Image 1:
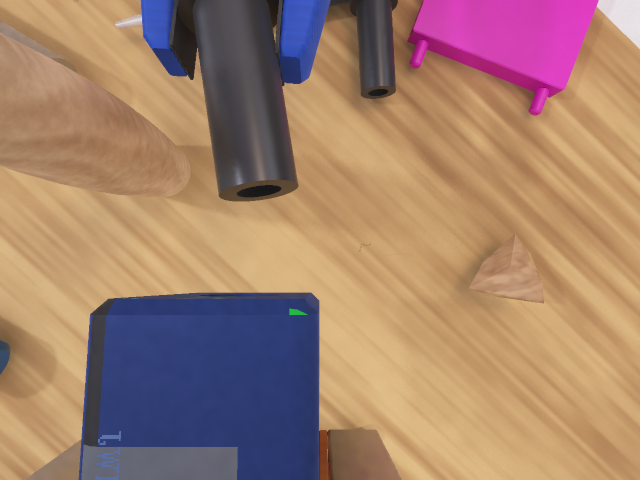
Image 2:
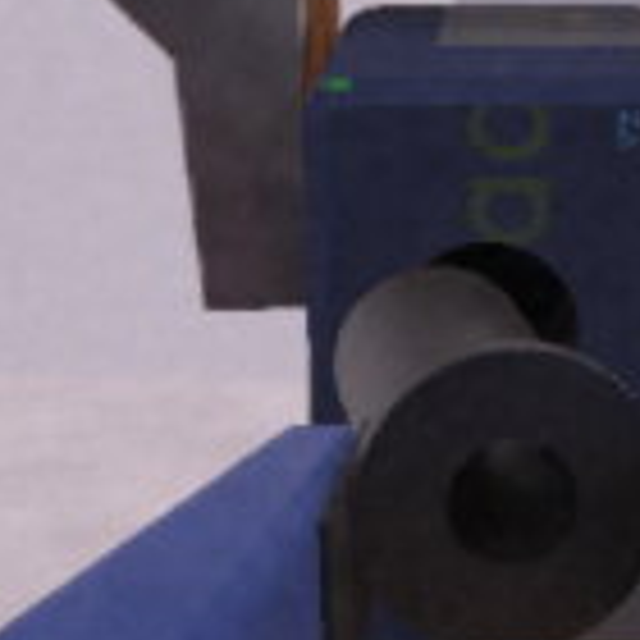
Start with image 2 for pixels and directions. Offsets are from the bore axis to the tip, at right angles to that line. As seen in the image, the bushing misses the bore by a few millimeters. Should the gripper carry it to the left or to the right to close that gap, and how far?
To the right, 3.0 mm
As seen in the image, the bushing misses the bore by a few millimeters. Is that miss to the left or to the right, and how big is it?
To the left, 3.0 mm
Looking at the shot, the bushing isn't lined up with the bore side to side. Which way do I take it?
Right
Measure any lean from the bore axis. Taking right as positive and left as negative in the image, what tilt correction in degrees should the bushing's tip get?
9°
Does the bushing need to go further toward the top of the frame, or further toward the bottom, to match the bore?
Further toward the bottom
